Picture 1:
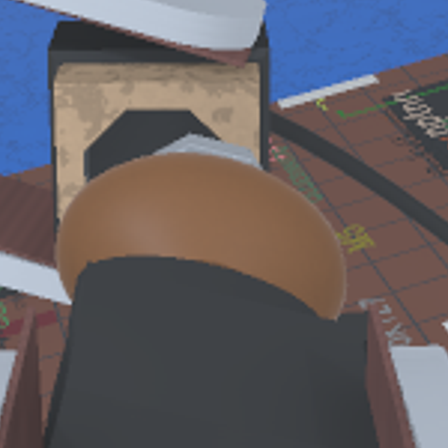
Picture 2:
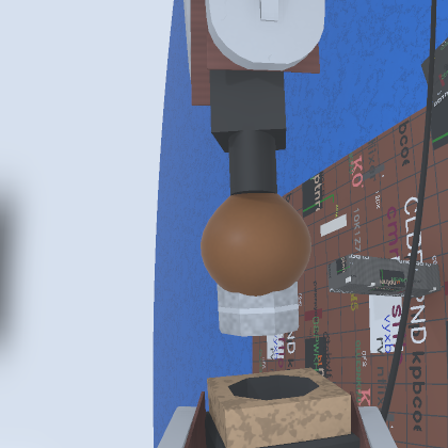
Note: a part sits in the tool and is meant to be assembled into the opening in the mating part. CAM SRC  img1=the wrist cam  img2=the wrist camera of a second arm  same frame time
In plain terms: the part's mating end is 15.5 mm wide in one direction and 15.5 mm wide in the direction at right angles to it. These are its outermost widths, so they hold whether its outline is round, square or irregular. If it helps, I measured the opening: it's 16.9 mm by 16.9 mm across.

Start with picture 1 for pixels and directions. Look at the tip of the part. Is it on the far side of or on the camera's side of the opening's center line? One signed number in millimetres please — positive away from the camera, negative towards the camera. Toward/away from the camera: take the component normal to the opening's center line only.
-1.3

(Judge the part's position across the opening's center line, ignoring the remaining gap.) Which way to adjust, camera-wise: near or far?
Far.
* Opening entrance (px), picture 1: [158, 179]
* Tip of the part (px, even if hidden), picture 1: [201, 204]
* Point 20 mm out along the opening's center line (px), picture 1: [153, 247]
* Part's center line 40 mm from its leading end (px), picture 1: [202, 378]
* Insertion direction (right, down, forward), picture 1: [-0.01, -0.23, 0.97]
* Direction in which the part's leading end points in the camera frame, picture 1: [-0.01, -0.23, 0.97]
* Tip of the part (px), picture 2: [259, 329]
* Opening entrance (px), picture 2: [273, 386]
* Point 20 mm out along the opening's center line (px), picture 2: [268, 284]
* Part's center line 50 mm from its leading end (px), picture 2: [250, 81]
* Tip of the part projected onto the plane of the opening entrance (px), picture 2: [262, 381]
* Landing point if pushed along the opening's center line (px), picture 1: [200, 170]

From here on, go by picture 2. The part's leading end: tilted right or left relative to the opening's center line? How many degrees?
0 degrees

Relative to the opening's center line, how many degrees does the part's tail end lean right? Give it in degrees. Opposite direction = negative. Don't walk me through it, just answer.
0
